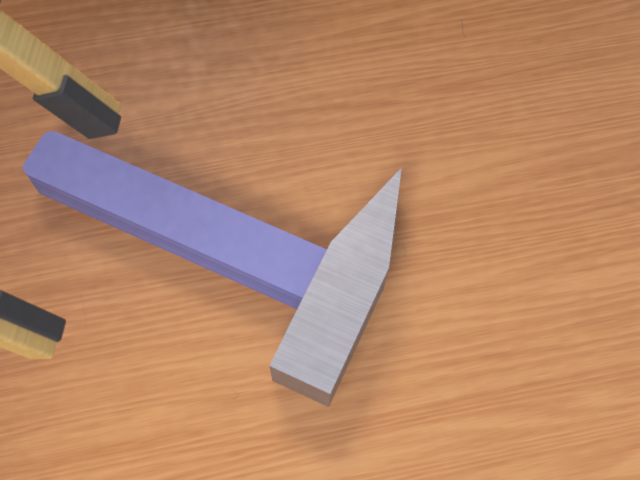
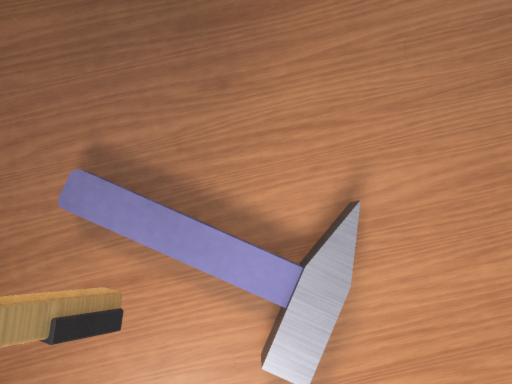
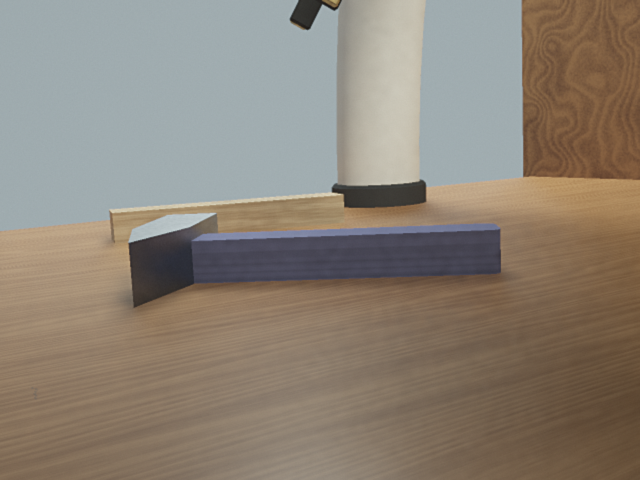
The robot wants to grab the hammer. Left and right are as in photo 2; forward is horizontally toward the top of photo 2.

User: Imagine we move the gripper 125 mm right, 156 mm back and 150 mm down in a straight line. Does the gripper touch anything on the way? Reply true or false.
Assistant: true
